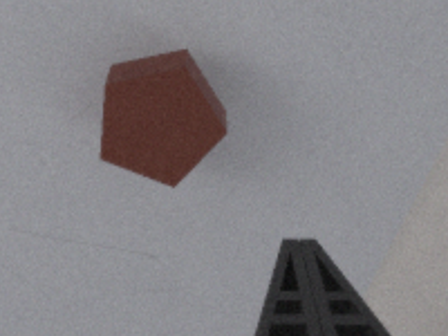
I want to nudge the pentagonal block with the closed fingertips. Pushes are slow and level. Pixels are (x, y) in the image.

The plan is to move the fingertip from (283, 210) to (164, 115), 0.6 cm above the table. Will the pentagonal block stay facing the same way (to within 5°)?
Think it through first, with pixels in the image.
In the image, it goes mostly left.
The center of mass is at (159, 115). Projected to the push's height, it's at (160, 111).
The push's line passes through the center of mass.
Pushing left, through the center of mass, slides it with almost no turn.
Answer: Yes
